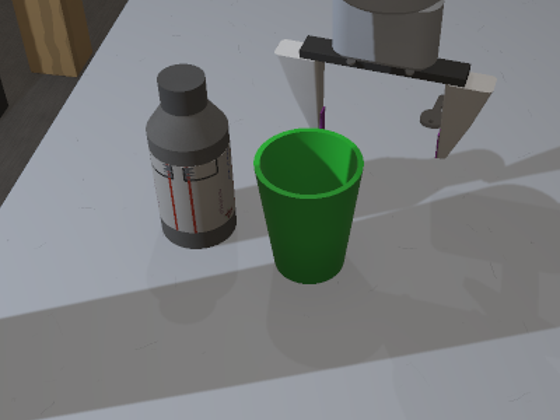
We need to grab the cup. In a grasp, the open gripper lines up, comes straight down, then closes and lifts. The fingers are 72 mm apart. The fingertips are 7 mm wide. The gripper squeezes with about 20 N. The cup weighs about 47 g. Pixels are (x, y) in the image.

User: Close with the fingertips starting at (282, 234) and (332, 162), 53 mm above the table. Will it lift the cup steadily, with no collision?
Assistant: Yes.
